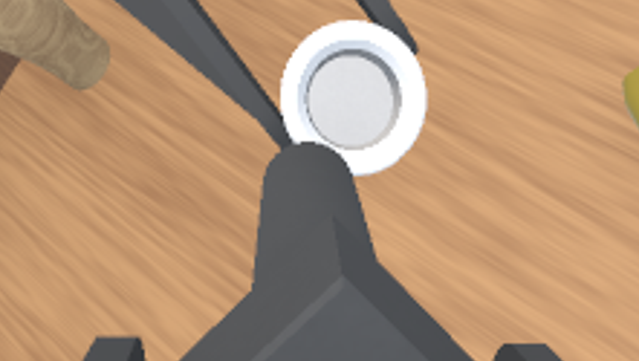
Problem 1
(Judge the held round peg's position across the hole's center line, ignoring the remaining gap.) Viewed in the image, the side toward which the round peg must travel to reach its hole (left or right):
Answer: Right
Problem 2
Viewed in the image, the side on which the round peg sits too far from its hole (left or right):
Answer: Left
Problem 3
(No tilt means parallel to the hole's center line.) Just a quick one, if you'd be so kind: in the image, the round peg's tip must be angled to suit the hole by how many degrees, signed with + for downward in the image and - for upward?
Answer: +8.5°
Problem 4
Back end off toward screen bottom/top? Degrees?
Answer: Toward screen bottom, 8.5°
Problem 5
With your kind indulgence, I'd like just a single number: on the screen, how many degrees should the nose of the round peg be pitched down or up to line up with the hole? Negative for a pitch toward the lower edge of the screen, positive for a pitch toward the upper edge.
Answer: -8.5°
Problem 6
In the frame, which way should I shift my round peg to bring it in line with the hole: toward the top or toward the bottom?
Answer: top
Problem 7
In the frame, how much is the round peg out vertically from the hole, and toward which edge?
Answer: 14 mm, toward the bottom edge
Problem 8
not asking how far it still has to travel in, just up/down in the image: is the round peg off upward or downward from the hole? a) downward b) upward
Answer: a
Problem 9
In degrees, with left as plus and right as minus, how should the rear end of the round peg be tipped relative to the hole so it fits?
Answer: +2.0°
